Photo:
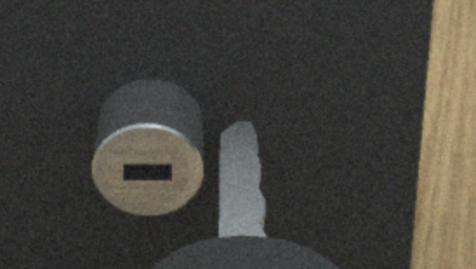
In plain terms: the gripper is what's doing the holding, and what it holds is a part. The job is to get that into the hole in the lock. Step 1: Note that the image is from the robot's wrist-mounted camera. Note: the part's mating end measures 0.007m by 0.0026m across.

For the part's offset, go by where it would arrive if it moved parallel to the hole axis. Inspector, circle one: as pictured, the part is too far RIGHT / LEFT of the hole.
Right
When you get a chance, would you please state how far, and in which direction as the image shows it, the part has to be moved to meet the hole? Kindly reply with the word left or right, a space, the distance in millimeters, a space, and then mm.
left 15 mm
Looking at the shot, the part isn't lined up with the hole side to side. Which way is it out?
Right
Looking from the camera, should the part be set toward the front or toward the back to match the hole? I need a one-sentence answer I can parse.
It should be set toward the back.
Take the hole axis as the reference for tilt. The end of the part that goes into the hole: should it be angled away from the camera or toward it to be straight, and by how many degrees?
Away from the camera, 2°
